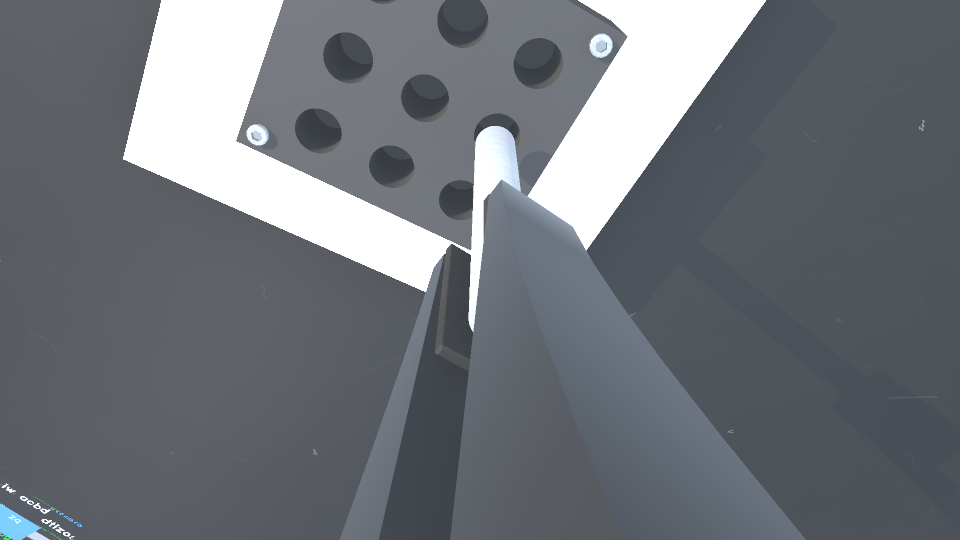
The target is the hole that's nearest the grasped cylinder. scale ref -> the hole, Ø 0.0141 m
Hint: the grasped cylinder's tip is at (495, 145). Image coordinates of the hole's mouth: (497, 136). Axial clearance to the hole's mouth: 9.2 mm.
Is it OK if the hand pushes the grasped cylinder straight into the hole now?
Yes. It's lined up and straight, so slide it straight in.
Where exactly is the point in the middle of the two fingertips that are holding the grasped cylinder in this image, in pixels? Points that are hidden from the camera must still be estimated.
(501, 243)
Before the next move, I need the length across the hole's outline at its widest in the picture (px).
46
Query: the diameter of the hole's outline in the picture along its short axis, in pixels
45
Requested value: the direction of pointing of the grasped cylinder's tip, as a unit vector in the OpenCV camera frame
[0.01, -0.52, 0.86]
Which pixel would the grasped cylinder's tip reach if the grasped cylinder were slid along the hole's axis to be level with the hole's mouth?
(494, 134)
